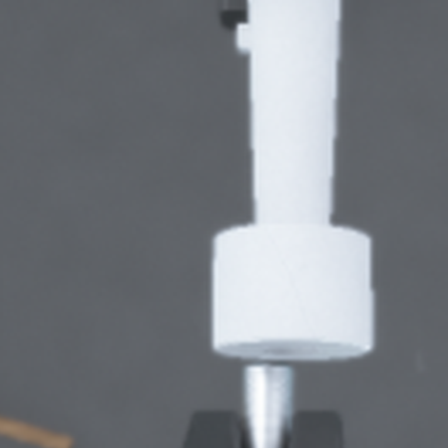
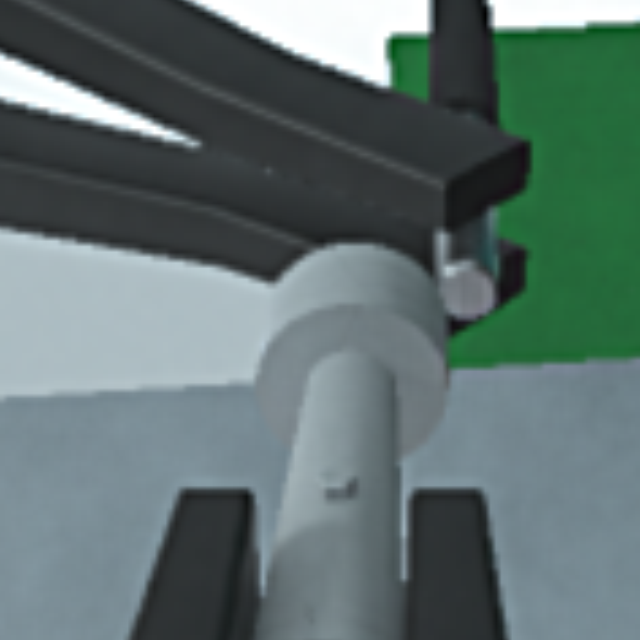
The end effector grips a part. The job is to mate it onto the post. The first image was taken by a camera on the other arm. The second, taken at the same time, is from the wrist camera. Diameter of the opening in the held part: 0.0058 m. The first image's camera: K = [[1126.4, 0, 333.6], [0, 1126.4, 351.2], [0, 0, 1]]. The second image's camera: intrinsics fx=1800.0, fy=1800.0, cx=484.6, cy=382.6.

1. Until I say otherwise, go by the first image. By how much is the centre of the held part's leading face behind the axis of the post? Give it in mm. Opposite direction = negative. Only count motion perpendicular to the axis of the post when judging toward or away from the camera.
-9.3
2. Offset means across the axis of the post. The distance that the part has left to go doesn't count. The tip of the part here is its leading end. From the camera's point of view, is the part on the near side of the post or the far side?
The near side.
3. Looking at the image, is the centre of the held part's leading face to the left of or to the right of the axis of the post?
Right
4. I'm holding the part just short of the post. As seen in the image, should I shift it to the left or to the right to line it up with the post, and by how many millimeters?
To the left, 2.5 mm
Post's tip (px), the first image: (267, 363)
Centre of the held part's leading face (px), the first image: (292, 351)
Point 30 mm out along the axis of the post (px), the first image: (269, 87)
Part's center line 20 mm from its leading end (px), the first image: (293, 150)
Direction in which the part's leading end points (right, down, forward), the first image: [0.00, 0.99, -0.12]
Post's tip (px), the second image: (467, 292)
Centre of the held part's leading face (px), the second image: (357, 323)
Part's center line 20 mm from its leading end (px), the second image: (346, 453)
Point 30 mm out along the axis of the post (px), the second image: (472, 495)
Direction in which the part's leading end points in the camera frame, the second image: [-0.02, -0.51, 0.86]
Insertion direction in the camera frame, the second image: [-0.02, -0.51, 0.86]
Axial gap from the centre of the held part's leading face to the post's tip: 0.2 mm
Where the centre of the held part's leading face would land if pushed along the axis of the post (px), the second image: (357, 322)
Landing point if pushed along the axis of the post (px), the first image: (292, 352)
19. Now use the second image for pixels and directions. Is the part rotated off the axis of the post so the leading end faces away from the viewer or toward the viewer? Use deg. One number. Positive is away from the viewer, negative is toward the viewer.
0
